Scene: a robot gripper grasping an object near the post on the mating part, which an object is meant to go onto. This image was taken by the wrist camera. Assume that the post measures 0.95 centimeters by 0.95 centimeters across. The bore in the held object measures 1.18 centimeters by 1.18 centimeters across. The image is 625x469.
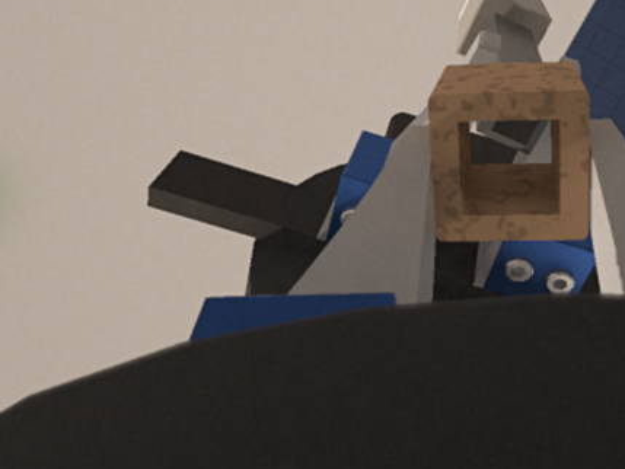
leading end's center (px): [510, 125]
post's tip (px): [517, 121]
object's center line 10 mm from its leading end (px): [509, 146]
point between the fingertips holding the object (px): [508, 138]
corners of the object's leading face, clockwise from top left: [443, 64], [574, 60], [573, 183], [450, 185]

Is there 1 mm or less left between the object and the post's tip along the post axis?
no
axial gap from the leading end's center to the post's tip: 4.6 mm
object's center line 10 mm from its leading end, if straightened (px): [513, 152]
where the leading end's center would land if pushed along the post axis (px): [508, 114]

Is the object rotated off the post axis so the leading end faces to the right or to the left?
right

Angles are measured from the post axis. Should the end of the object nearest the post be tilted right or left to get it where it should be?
left

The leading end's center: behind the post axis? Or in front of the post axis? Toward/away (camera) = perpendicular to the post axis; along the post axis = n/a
in front

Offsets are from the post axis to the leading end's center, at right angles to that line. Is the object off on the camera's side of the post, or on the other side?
the camera's side

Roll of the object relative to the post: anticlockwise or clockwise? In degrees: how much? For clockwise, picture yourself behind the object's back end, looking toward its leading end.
anticlockwise, 28.1°

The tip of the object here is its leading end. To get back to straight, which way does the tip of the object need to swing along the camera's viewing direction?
Toward the camera

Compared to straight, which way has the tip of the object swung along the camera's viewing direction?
Away from the camera
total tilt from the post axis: 5.7°
